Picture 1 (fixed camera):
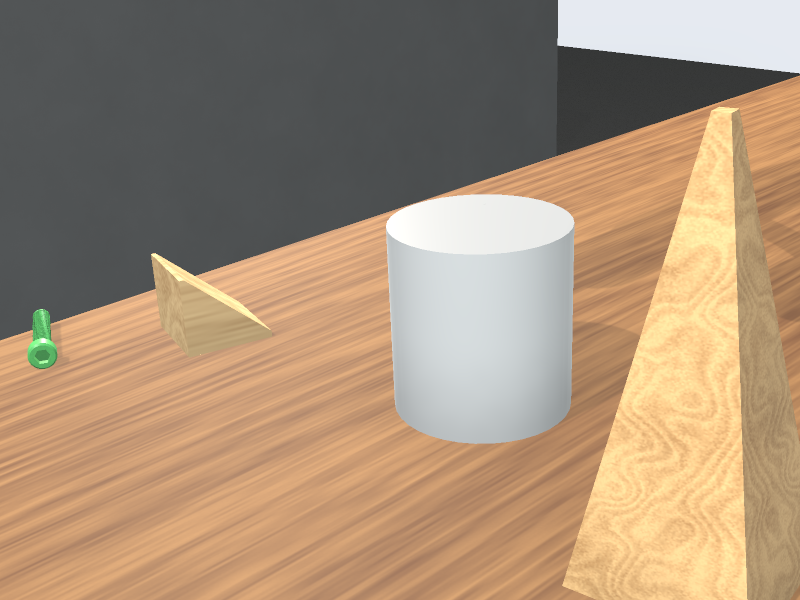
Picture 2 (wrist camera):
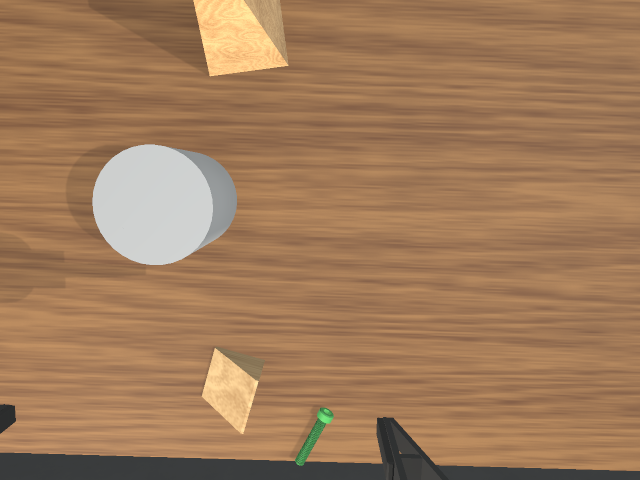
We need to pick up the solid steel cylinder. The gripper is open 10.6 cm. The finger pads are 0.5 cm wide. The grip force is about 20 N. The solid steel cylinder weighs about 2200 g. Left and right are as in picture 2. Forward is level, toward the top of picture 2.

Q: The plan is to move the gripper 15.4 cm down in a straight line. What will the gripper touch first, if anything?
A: Nothing
